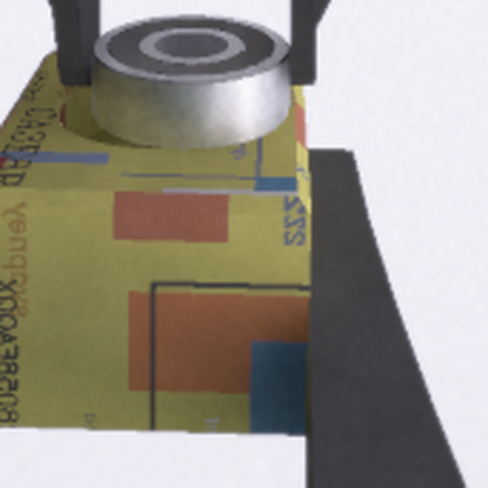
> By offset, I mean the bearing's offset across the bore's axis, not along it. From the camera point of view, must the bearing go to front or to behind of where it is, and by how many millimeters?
To behind, 3 mm
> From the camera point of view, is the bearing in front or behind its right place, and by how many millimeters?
In front, 3 mm
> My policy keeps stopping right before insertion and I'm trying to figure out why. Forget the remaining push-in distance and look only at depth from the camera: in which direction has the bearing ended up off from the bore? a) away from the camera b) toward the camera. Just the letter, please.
b
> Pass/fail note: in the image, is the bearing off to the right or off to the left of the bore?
Off to the right
